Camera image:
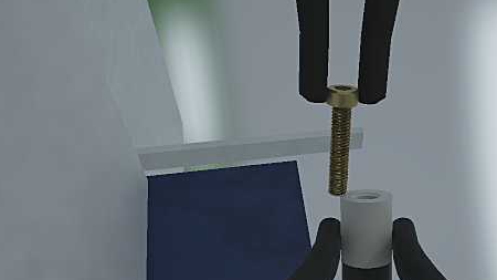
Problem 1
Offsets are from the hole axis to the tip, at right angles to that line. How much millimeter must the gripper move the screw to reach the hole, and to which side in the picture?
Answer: 9.0 mm to the right
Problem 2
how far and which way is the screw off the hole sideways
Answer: 9.0 mm left
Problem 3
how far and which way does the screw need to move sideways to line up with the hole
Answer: 9.0 mm right
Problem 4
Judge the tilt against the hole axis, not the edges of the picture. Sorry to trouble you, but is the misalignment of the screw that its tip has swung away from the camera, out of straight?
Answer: Yes
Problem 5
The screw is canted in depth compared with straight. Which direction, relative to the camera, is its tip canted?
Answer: Away from the camera
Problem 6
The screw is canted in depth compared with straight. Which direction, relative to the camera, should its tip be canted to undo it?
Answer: Toward the camera
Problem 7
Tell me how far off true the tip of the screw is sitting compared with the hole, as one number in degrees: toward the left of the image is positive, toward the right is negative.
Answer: 4°
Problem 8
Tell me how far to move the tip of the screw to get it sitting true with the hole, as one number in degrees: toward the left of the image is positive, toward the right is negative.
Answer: -4°
